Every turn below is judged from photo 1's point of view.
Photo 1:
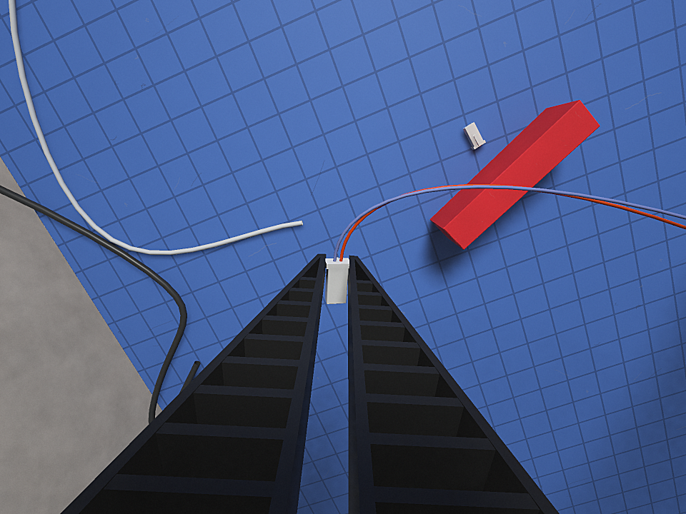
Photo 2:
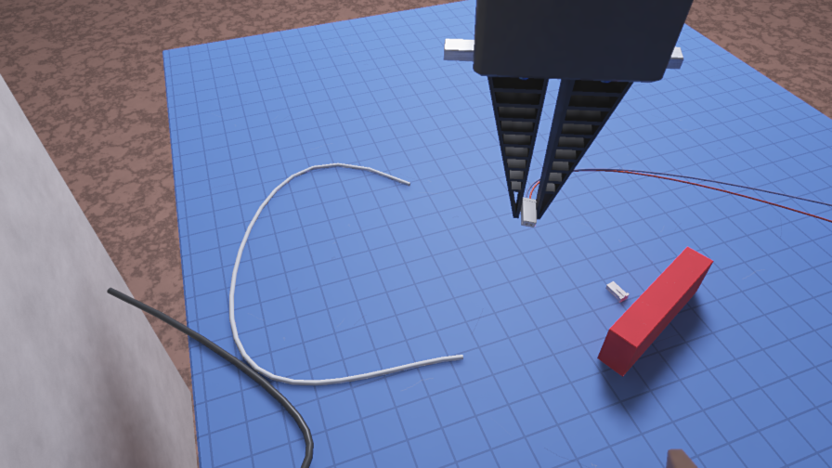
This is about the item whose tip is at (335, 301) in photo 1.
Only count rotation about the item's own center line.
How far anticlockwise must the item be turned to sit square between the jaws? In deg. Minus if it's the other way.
-12
